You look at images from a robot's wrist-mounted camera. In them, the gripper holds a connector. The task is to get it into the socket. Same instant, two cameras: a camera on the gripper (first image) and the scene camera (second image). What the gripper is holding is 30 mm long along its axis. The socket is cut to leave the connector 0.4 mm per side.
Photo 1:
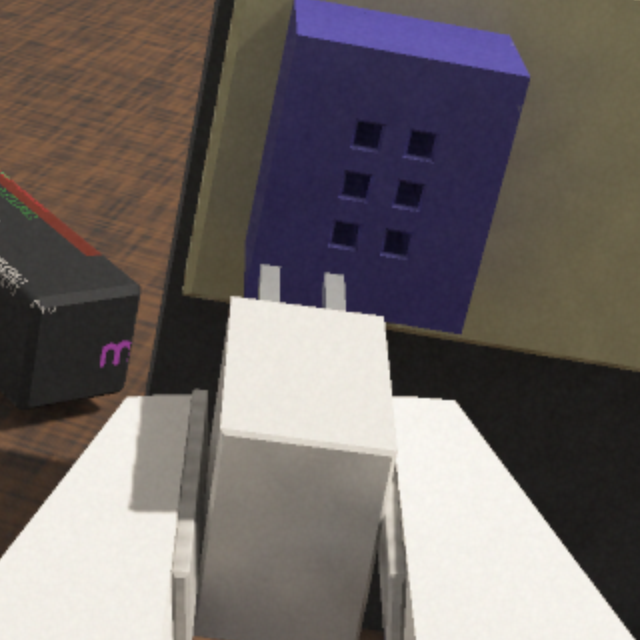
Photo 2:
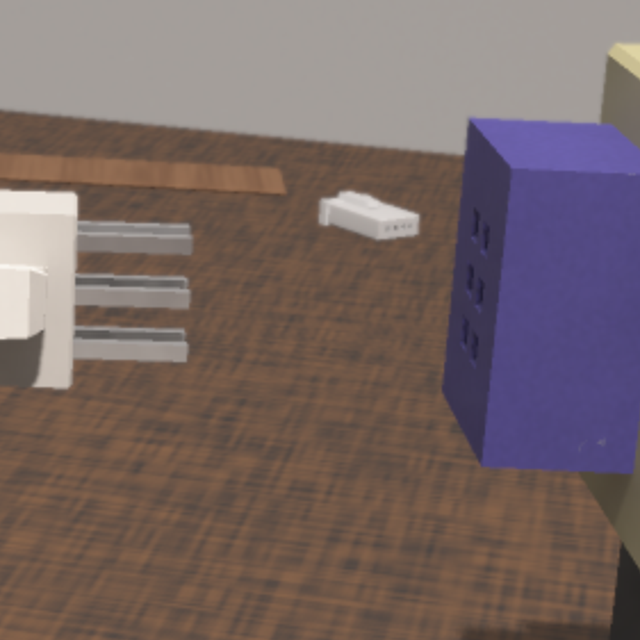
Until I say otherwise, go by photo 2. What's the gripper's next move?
Turn the connector 3° clockwise, as seen from its back end. Shift the connector 2 mm toward the top of the picture and 9 mm nearer to the camera. Then push it straight in.
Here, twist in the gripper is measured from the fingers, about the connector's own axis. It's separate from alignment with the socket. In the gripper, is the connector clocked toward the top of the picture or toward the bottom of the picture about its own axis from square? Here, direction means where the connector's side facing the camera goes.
Down
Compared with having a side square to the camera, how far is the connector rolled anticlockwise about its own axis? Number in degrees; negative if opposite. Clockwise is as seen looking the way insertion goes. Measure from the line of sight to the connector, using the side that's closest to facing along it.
-13
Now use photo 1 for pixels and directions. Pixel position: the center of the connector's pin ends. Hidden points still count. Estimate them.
(292, 334)
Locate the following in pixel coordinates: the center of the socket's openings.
(382, 191)
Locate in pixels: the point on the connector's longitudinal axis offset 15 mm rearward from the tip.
(291, 430)
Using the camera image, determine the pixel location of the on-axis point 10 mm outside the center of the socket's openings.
(390, 233)
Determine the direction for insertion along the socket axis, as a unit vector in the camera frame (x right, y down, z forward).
[0.00, -0.43, 0.90]
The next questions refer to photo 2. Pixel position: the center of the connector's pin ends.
(188, 292)
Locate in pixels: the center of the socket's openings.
(474, 287)
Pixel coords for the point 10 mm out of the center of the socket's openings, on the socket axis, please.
(364, 282)
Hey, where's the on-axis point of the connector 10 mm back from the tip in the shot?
(81, 289)
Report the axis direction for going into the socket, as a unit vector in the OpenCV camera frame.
[1.00, 0.04, 0.03]
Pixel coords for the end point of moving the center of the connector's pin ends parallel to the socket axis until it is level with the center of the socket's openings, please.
(455, 304)
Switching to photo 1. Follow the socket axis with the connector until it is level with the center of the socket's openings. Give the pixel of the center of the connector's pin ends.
(286, 214)
